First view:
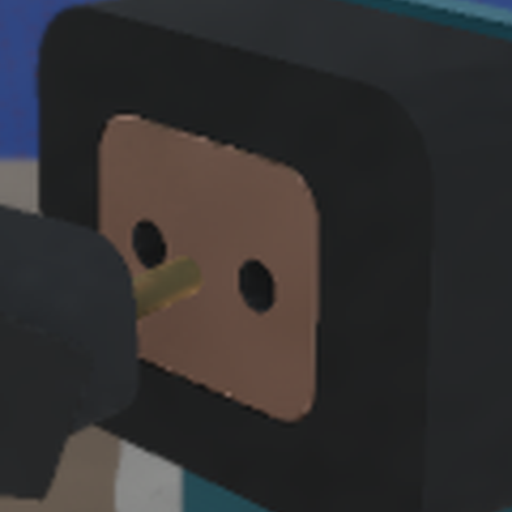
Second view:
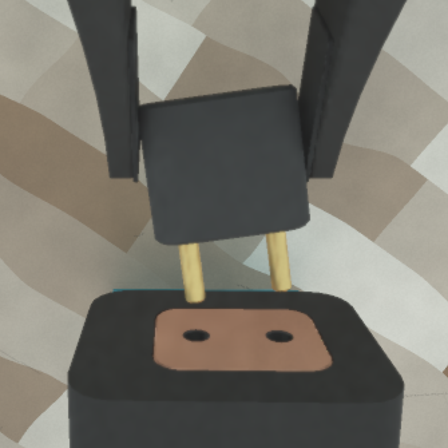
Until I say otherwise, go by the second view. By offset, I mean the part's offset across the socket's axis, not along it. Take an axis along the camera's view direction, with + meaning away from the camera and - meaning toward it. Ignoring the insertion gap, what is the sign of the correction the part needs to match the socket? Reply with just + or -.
+

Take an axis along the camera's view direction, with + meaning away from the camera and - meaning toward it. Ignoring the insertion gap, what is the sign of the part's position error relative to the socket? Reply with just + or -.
-

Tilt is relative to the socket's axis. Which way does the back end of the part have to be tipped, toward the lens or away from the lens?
Toward the lens

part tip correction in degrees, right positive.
-8.2

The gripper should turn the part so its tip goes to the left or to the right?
So the tip goes to the left.
